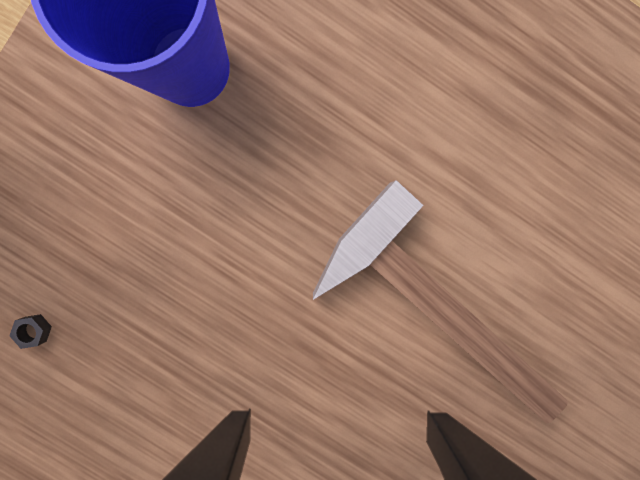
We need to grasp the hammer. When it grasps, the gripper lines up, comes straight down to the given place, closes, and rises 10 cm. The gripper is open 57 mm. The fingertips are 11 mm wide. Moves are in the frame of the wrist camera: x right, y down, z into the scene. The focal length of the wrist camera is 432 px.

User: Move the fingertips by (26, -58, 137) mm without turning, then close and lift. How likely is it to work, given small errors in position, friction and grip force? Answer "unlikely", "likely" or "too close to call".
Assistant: too close to call
